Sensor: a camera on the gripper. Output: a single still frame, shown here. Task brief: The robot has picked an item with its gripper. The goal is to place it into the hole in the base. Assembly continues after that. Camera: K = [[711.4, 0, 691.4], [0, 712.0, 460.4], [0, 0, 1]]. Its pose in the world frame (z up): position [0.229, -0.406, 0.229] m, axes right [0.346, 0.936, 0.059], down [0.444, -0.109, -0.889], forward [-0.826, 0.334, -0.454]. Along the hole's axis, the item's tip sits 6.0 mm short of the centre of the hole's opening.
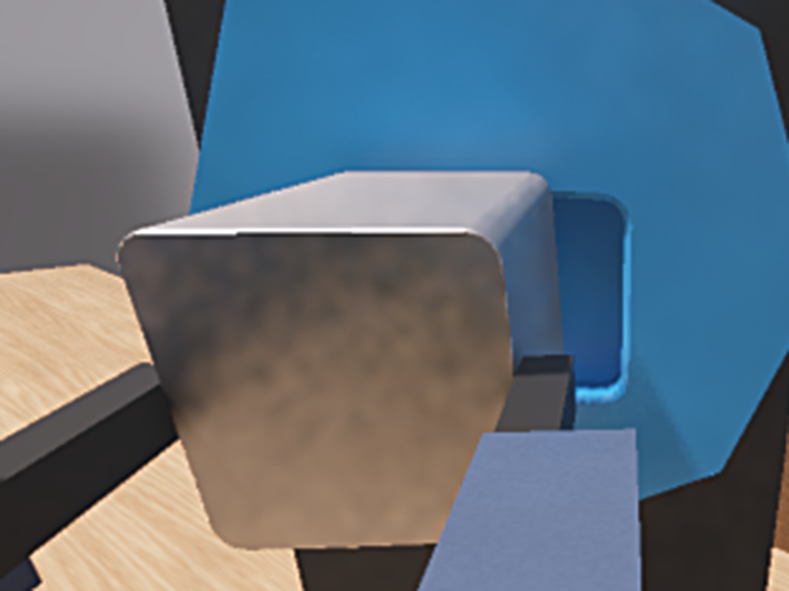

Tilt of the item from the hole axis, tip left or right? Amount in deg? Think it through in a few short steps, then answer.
Tip at (455, 282)
50 mm back along its center line: (407, 336)
If it were straight, that would be at (407, 336)
The difference has a component of 0.0 px right
At about 4.67 px/mm, that's 0.0 / 4.67 = 0.0 mm
Its back end leans asin(0.0 / 50) = 0° that way
Answer: 0°
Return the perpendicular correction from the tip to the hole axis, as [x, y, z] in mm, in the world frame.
[4.7, 16.9, -6.7]
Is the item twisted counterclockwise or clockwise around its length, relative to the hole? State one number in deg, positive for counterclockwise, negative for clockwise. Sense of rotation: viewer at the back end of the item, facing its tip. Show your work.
Across its tip, its midline runs from (439, 172) to (468, 379)
Matched to the hole, that would run from (444, 172) to (463, 379)
So it's rolled about 3° counterclockwise
Answer: 3
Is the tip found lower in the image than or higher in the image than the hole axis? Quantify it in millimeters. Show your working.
Tip at (455, 282), hole at (522, 302)
Gap along the axis ≈ 6.0 mm
Pushed straight in, it lands at (459, 277)
Its miss has a component of 26.4 px up in the image
Scale that way ≈ 3.44 px/mm
Offset = 26.4 / 3.44 = 7.7 mm
Answer: Higher, 7.7 mm
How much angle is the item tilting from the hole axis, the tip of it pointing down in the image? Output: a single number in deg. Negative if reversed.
0
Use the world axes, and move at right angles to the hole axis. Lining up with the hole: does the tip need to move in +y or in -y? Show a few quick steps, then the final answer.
Move right ≈ 17.1 mm, along [0.27, 0.96, 0.06]
Move down in the image ≈ 7.7 mm, along [0.02, 0.06, -1.00]
y: 17.1 × 0.96 + 7.7 × 0.06 = 16.9 mm
Answer: +y
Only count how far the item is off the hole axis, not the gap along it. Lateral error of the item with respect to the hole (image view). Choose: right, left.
Left
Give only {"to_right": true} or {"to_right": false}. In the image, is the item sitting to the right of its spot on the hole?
{"to_right": false}
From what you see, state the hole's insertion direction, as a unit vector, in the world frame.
[-0.96, 0.27, 0.00]
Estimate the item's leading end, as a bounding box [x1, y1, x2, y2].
[325, 172, 566, 381]
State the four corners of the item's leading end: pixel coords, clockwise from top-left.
(325, 172), (550, 172), (566, 377), (369, 381)
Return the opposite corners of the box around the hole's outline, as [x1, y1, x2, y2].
[405, 190, 624, 398]
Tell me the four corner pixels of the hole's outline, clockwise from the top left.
(405, 190), (624, 201), (621, 398), (429, 394)
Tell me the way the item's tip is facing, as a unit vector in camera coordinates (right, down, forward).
[-0.08, -0.46, 0.89]
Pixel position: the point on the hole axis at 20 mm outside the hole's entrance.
(512, 322)
